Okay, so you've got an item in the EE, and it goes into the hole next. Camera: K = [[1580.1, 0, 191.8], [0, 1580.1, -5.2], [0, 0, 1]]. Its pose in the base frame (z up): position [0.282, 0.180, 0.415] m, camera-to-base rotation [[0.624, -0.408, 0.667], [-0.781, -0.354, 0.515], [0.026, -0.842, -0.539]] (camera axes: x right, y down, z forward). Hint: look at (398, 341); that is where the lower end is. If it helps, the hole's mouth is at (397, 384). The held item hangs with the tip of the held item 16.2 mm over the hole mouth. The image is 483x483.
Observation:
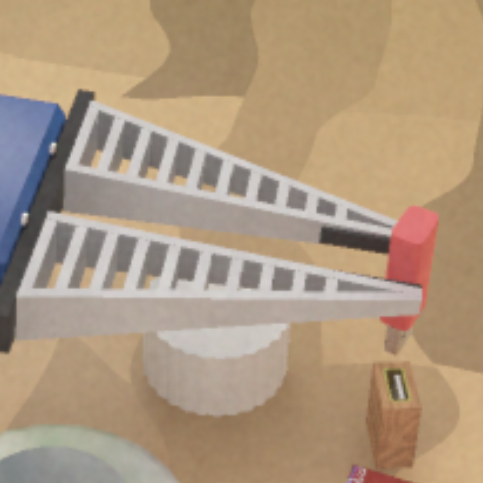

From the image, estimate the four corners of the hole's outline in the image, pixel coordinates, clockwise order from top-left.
(385, 370), (401, 369), (409, 400), (392, 400)

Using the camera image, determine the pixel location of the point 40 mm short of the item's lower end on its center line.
(412, 241)

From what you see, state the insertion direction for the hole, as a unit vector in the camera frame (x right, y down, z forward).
[-0.03, 0.84, 0.54]

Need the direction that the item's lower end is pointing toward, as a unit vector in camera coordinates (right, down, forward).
[-0.04, 0.84, 0.54]

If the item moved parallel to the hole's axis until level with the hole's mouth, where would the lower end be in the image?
(392, 379)

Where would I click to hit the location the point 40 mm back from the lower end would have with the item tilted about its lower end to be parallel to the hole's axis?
(411, 241)

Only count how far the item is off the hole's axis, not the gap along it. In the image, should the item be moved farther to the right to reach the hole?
Yes

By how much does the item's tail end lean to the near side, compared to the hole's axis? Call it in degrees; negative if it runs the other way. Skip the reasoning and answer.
0

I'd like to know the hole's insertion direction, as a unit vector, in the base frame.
[0.00, 0.00, -1.00]

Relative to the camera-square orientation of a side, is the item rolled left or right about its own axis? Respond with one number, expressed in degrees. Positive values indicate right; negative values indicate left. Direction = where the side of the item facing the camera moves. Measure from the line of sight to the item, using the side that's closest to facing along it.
-17

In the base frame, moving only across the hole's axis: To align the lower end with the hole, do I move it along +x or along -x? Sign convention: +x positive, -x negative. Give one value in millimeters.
-1.2

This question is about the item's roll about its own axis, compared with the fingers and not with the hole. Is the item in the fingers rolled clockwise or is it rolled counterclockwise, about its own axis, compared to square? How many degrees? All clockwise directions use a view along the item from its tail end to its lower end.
Clockwise, 20°

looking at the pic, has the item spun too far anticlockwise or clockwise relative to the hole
clockwise

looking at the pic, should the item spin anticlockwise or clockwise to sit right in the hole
anticlockwise

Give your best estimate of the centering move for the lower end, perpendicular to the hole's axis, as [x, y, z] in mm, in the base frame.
[-1.2, -2.2, 0.0]

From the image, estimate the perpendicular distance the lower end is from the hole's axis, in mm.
2.5 mm
